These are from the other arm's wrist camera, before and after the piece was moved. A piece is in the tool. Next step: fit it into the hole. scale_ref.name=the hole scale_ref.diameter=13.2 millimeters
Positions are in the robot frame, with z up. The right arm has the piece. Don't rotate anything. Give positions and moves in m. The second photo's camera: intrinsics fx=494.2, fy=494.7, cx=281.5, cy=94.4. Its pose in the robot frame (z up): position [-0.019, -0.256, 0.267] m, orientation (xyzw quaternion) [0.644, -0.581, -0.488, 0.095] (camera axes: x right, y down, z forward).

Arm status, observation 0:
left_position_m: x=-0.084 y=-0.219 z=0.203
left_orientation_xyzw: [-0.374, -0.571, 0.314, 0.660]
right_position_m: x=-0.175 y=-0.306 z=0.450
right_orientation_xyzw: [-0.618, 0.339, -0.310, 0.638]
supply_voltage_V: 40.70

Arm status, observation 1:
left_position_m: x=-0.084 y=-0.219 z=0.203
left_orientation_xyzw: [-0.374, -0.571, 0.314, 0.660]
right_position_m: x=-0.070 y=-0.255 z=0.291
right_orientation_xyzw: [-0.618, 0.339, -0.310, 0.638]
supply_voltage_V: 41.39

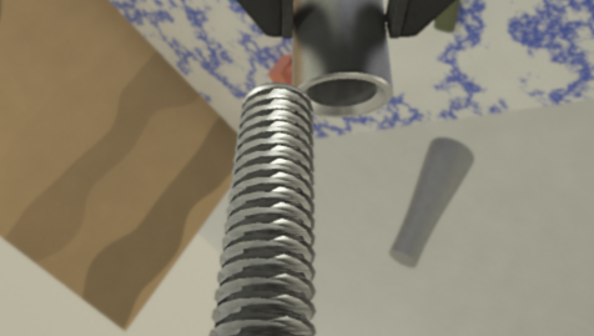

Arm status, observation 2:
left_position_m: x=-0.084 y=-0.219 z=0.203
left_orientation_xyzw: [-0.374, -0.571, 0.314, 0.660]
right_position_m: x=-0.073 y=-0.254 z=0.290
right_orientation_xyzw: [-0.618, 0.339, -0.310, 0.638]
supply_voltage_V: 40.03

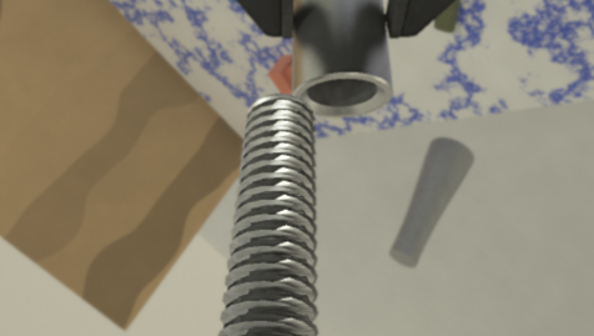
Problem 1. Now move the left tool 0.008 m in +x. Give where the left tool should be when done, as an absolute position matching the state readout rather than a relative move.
x=-0.076 y=-0.219 z=0.203
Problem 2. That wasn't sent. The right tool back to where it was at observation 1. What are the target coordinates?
x=-0.070 y=-0.255 z=0.291
